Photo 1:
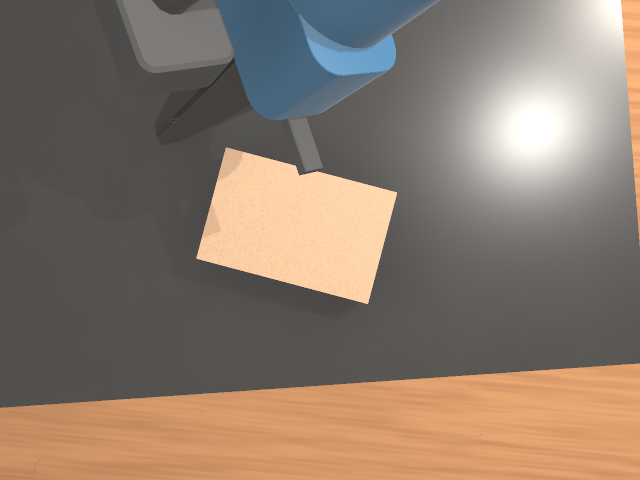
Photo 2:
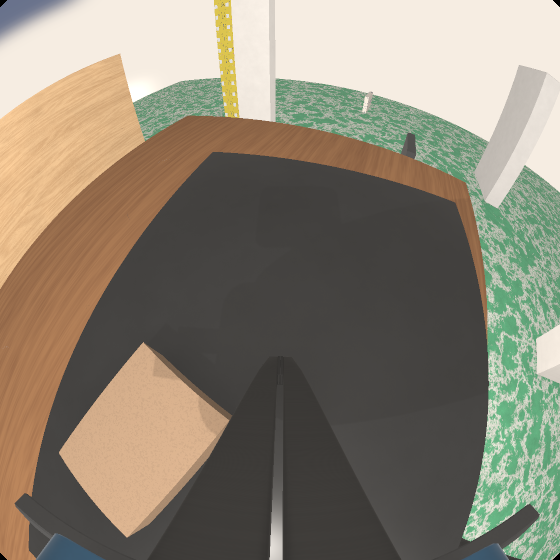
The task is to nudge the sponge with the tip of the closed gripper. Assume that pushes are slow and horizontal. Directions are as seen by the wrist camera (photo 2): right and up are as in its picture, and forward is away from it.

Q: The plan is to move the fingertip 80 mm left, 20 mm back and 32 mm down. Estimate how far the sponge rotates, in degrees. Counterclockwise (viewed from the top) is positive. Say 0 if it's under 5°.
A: 11

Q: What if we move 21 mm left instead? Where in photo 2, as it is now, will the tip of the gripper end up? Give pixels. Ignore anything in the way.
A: (245, 359)

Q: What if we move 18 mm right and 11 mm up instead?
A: (310, 342)
